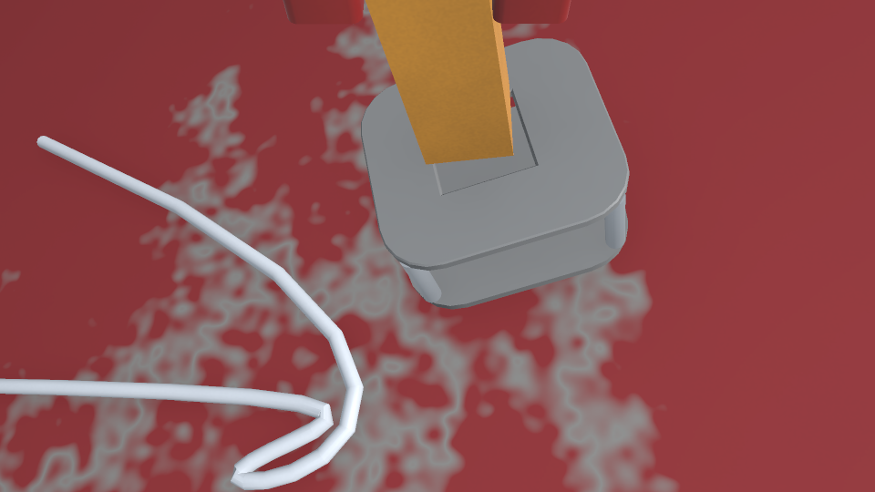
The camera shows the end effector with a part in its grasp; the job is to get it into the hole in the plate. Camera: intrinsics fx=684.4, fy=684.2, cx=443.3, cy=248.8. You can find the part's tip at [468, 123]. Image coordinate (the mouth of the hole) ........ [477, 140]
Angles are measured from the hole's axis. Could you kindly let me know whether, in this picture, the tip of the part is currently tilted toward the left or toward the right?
The tip is tilted toward the left.
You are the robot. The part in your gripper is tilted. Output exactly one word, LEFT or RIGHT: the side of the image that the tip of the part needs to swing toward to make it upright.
RIGHT
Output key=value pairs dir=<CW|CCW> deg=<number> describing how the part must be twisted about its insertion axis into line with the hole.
dir=CCW deg=12
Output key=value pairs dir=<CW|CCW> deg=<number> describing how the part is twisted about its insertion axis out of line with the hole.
dir=CW deg=12
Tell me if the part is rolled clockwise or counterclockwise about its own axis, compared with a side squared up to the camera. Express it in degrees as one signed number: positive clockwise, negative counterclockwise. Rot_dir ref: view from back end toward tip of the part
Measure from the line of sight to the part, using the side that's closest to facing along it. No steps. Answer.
10
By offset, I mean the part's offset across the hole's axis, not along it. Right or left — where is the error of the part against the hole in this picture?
Left
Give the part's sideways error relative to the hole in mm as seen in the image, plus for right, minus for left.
-1 mm
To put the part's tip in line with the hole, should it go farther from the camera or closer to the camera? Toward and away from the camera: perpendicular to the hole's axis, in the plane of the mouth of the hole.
closer
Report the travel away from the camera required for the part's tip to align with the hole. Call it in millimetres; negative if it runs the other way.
-2
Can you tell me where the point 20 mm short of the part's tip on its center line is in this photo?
[455, 70]
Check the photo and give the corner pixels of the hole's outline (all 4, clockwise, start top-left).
[423, 118], [511, 90], [536, 164], [441, 193]
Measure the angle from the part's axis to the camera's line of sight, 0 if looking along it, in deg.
37
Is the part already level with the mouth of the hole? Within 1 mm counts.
no
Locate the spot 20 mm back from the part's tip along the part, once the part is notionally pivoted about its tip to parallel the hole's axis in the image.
[450, 70]
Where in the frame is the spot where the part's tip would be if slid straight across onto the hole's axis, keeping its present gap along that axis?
[473, 128]
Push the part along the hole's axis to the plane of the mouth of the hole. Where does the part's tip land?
[472, 136]
